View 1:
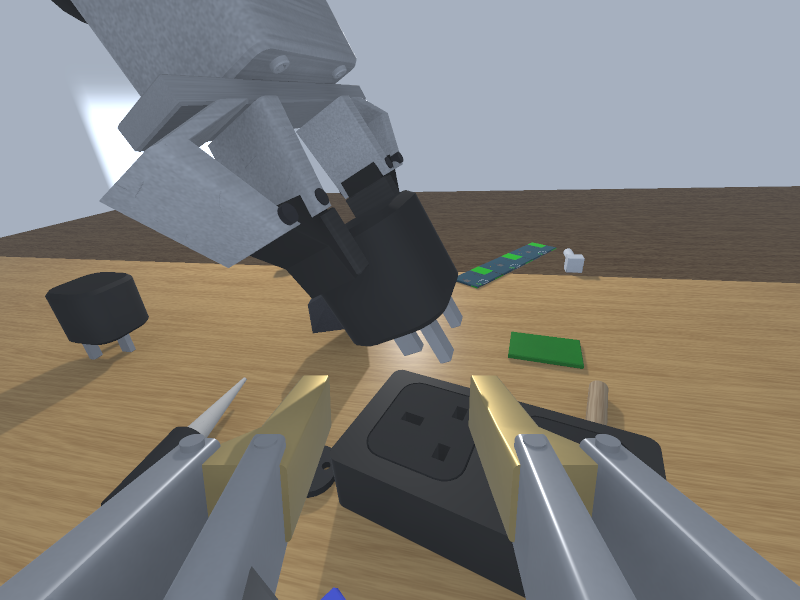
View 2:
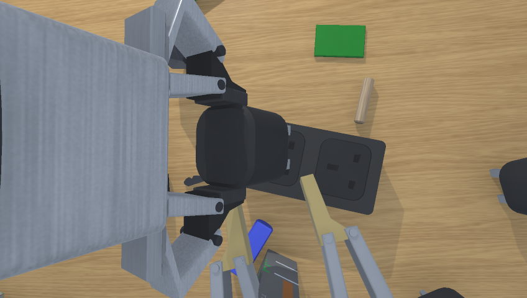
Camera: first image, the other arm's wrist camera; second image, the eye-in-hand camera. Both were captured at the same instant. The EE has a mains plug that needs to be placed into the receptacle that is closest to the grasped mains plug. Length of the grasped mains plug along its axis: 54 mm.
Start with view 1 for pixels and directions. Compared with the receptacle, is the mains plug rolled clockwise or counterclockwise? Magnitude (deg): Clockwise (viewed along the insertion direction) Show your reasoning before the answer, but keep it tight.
Across its tip, its midline runs from (406, 353) to (458, 337)
Matched to the receptacle, that would run from (407, 350) to (456, 340)
So it's rolled about 10° counterclockwise
Answer: counterclockwise, 10°
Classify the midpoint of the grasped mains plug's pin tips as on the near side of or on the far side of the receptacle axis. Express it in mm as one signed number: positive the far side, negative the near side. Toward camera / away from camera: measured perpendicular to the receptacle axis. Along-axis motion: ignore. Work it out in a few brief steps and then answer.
Tip at (431, 346), receptacle at (429, 424)
Gap along the axis ≈ 34.8 mm
Pushed straight in, it lands at (432, 414)
Its miss has a component of 9.4 px to the far side
Scale that way ≈ 1.77 px/mm
Offset = 9.4 / 1.77 = 5.3 mm
Answer: 5.3
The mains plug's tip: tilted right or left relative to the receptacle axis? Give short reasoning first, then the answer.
Tip at (431, 346)
50 mm back along its center line: (361, 232)
If it were straight, that would be at (429, 215)
The difference has a component of 69.0 px left
At about 3.02 px/mm, that's 69.0 / 3.02 = 22.8 mm
Its tail end leans asin(22.8 / 50) = 27° that way, so its tip points right
Answer: right
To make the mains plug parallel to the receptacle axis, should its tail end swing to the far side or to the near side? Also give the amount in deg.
near side, 4°
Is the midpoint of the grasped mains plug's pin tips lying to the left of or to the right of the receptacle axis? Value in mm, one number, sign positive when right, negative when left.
1.3
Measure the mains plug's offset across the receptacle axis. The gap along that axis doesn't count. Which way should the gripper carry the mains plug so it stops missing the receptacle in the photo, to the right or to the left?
It should carry it to the left.
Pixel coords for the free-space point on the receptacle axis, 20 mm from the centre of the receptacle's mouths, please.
(428, 385)
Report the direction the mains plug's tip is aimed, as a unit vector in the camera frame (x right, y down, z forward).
[0.50, 0.81, 0.30]
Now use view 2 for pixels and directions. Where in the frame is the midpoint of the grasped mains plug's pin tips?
(275, 147)
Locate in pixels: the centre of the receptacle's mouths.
(277, 155)
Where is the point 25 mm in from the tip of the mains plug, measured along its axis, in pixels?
(254, 146)
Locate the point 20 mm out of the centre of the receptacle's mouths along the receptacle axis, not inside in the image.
(276, 155)
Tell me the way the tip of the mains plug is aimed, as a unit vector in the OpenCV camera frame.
[0.55, 0.00, 0.84]
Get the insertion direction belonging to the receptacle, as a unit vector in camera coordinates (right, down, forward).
[0.10, 0.04, 0.99]
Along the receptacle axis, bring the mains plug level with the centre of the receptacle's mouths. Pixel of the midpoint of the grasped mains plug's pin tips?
(277, 149)
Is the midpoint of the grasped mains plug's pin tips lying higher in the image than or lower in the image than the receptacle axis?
higher
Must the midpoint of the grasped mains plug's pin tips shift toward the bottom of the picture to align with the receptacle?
yes
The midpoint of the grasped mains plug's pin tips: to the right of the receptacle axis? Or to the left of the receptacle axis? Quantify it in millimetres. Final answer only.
right, 0.2 mm
